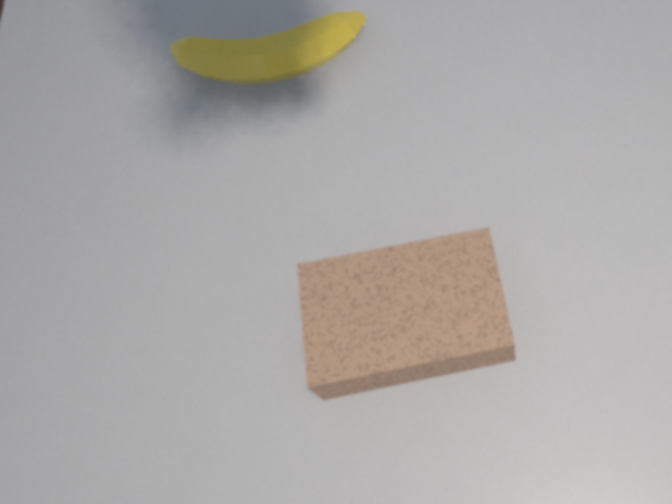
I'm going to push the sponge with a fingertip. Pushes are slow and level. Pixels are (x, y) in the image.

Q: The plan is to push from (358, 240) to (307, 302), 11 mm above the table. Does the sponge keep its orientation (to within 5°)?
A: No.
